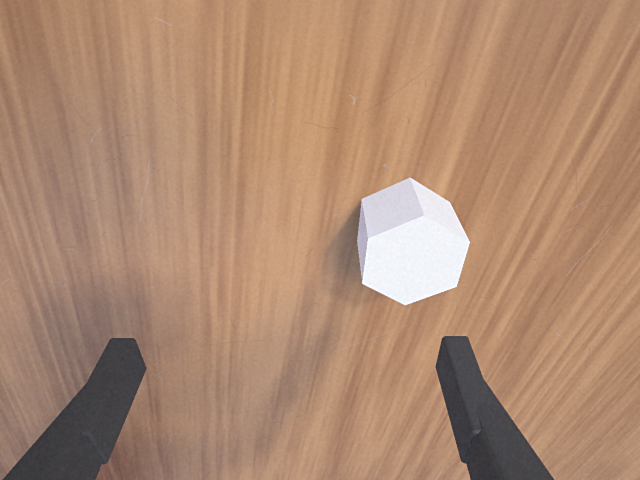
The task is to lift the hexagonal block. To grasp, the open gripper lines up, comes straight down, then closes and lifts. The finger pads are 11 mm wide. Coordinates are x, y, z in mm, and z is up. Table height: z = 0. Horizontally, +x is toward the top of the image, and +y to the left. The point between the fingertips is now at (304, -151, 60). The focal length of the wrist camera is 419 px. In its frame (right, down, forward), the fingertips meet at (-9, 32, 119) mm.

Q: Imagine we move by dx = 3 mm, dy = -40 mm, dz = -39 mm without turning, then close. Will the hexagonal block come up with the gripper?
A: Yes

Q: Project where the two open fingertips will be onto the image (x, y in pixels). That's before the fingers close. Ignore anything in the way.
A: (290, 260) and (527, 258)

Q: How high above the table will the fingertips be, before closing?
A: 21 mm

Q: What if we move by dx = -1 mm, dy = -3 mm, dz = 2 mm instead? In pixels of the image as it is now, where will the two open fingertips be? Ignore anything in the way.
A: (151, 362) and (450, 361)

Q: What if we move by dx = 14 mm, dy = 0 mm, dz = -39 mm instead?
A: (171, 236) and (418, 234)
